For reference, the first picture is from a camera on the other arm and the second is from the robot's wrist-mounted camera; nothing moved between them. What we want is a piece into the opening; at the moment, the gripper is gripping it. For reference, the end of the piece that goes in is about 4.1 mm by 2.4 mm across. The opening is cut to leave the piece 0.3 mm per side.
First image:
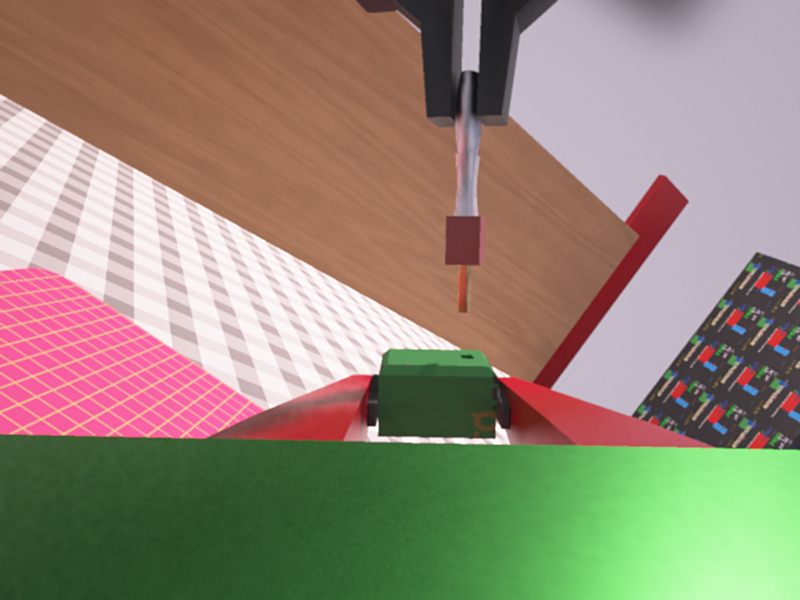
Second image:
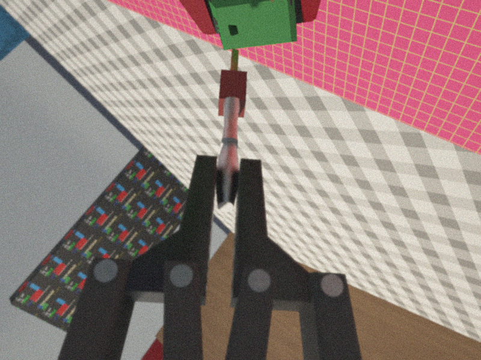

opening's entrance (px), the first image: (467, 356)
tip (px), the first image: (463, 311)
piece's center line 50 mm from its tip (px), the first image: (469, 89)
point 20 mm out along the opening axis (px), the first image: (469, 272)
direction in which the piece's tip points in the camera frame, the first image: [-0.01, 0.99, 0.13]
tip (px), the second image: (235, 53)
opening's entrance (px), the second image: (233, 30)
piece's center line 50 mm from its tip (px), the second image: (226, 195)
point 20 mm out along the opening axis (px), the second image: (230, 75)
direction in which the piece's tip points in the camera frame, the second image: [0.04, -0.88, 0.47]
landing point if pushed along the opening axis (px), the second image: (236, 29)
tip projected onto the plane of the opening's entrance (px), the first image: (462, 356)
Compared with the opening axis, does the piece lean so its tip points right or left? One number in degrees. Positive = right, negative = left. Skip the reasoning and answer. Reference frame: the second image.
-0.3
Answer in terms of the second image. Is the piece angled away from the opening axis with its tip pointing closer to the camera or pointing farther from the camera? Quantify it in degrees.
farther, 0.3°
